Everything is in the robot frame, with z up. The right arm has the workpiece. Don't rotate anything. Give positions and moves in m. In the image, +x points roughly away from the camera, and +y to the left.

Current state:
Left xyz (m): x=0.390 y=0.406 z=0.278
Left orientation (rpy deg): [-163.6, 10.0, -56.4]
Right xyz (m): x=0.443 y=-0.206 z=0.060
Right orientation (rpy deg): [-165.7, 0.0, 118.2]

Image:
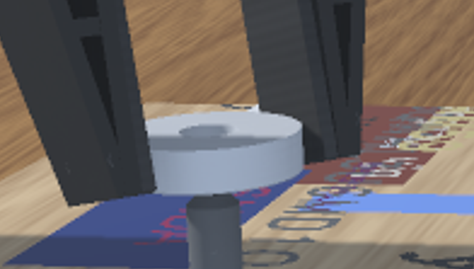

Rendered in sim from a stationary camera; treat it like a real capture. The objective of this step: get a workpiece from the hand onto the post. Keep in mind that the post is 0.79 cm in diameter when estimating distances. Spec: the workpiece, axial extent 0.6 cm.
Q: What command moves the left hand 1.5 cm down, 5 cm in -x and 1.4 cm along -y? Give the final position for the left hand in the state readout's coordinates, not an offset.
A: x=0.340 y=0.392 z=0.263
